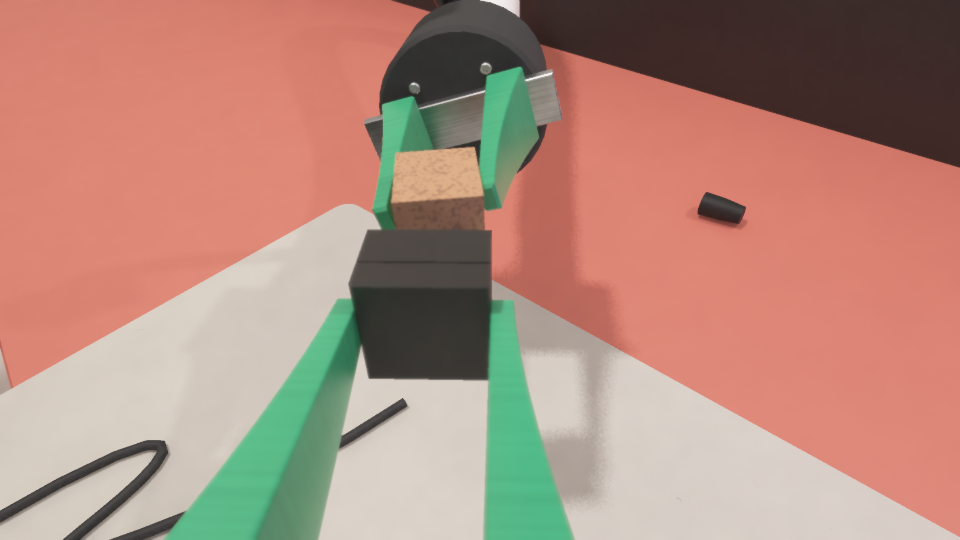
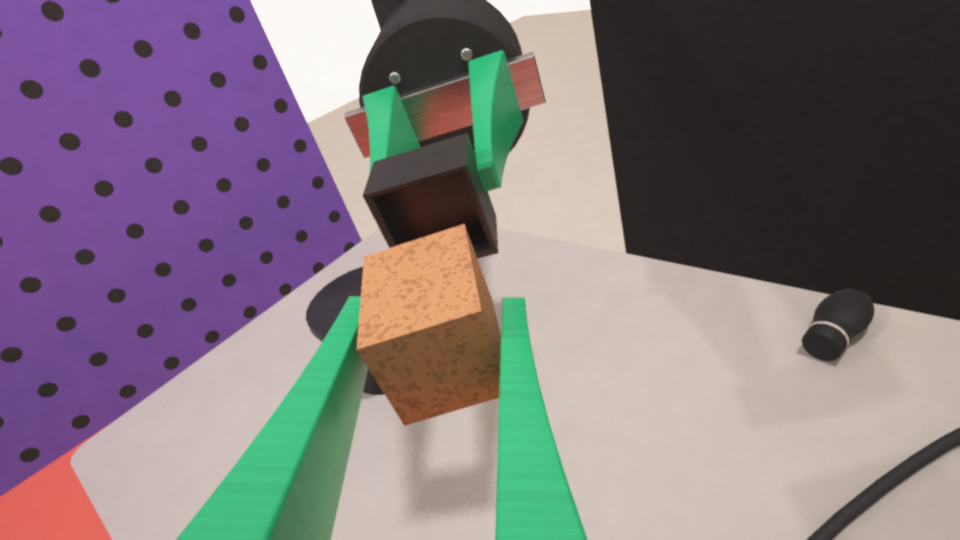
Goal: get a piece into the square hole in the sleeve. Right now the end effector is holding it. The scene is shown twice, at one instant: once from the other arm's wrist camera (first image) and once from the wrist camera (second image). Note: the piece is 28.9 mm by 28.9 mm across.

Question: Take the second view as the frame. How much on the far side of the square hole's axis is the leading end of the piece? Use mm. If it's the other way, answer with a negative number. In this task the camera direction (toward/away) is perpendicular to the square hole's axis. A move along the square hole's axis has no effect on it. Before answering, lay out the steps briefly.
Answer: The second view: leading end at (431, 279), square hole at (433, 225)
The first view: leading end at (441, 237), square hole at (433, 278)
Let g be the gap along the axis, d the offset away from the second view's camera, and s the offset to the right in the second view
s ≈ 1.3 mm
In the second view it looks 15.5 mm out along the axis: 0.55 g + 0.84 d - 0.01 s = 15.5
In the first view it looks 13.6 mm out along the axis: 0.63 g - 0.62 d - 0.46 s = 13.6
Solving: g = 24.8 mm, d = 2.3 mm
Answer: 2.3
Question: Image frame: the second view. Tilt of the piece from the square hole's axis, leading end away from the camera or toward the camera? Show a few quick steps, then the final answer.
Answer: If it were straight, the piece would be seen about 39° from end-on
It's seen about 37° from end-on
Its back end leans 39 - 37 = 2° toward the camera, so its leading end points away from the camera
Answer: Away
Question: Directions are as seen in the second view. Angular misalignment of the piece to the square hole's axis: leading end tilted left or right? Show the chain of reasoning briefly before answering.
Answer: Leading end at (431, 279)
30 mm back along its center line: (438, 353)
If it were straight, that would be at (423, 356)
The difference has a component of 14.1 px right
At about 4.1 px/mm, that's 14.1 / 4.1 = 3.4 mm
Its back end leans asin(3.4 / 30) = 7° that way, so its leading end points left
Answer: Left
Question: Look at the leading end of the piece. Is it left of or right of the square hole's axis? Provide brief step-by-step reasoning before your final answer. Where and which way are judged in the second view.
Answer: Leading end at (431, 279), square hole at (433, 225)
Gap along the axis ≈ 24.8 mm
Pushed straight in, it lands at (436, 232)
Its miss has a component of 4.1 px right
Scale that way ≈ 3.11 px/mm
Offset = 4.1 / 3.11 = 1.3 mm
Answer: Right
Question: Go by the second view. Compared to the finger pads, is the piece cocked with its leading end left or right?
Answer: Left
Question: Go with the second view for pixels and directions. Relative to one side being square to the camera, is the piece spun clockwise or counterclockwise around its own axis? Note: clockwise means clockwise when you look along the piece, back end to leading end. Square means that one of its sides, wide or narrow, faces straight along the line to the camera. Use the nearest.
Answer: Counterclockwise
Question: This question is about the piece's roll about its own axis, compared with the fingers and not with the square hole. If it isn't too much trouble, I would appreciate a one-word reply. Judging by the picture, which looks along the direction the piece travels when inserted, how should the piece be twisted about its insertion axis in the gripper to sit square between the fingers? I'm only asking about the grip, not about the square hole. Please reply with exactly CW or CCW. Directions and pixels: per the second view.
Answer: CW
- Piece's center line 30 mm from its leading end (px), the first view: (438, 193)
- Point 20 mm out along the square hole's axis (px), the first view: (440, 239)
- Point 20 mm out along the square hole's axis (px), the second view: (428, 262)
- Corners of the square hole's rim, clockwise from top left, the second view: (372, 199), (461, 173), (490, 249), (407, 271)
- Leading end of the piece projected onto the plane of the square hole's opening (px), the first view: (433, 285)
